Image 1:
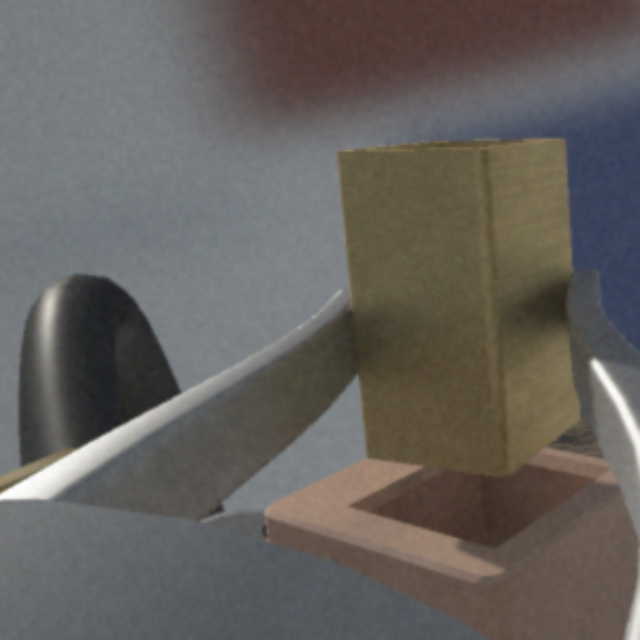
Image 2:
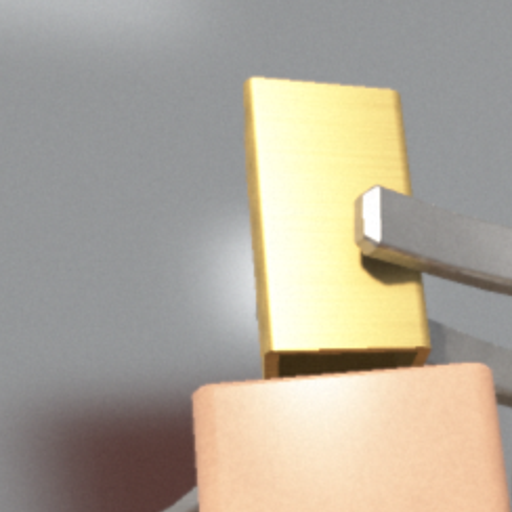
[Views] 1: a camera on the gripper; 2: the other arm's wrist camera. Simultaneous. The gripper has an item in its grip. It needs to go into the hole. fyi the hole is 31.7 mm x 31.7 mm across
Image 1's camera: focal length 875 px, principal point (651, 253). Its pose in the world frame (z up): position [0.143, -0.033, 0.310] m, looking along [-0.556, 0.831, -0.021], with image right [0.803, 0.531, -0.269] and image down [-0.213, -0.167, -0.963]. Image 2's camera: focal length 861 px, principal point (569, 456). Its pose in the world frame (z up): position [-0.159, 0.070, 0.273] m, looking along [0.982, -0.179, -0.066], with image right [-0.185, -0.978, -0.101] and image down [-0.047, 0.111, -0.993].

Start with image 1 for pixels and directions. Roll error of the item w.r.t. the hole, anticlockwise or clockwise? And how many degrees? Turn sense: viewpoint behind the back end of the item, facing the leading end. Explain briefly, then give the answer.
Across its leading end, its midline runs from (412, 427) to (548, 444)
Matched to the hole, that would run from (420, 423) to (541, 449)
So it's rolled about 9° anticlockwise
Answer: anticlockwise, 9°

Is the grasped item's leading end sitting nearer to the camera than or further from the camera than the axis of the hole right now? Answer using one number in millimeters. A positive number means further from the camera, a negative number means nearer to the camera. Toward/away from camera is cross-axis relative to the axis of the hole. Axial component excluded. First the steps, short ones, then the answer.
Image 1: leading end at (478, 435), hole at (484, 486)
Image 2: leading end at (344, 375), hole at (345, 426)
Let g be the gap along the axis, d the offset away from image 1's camera, and s the offset to the right in image 1
s ≈ -0.4 mm
In image 1 it looks 9.4 mm out along the axis: 0.91 g + 0.4 d = 9.4
In image 2 it looks 0.8 mm across the axis (right is positive): -0.76 d - 0.65 s = 0.8
Solving: g = 10.6 mm, d = -0.7 mm
Answer: -0.7

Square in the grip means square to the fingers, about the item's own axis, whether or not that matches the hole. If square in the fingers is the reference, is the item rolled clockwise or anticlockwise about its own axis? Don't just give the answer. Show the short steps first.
Across its leading end, its midline runs from (412, 427) to (548, 444)
Square in the fingers, that would run from (398, 440) to (557, 431)
So it's rolled about 24° clockwise
Answer: clockwise
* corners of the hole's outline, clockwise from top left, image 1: (362, 504), (477, 444), (599, 469), (493, 541)
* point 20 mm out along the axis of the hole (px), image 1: (476, 386)
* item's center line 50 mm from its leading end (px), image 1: (458, 171)
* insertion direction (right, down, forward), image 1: [0.04, 0.98, 0.17]
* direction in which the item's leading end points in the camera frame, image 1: [0.04, 0.98, 0.17]
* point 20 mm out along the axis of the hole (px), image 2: (336, 330)
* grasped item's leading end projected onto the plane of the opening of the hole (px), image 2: (349, 426)
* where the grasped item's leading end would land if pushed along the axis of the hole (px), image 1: (482, 488)
